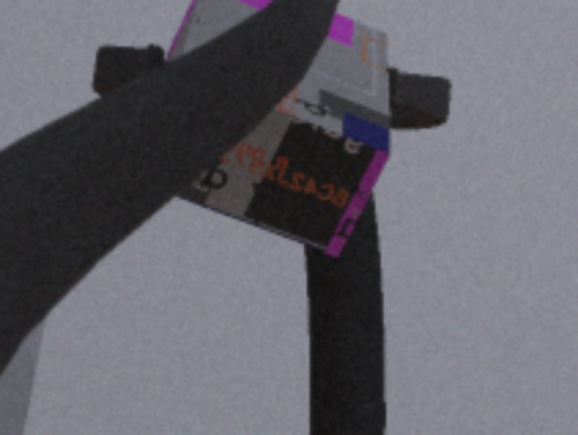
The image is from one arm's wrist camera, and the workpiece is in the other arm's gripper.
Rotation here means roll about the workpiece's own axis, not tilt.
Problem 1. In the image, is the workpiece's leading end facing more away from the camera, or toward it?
Toward

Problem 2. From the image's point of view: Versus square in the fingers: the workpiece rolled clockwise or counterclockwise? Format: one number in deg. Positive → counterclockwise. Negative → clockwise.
-18.1
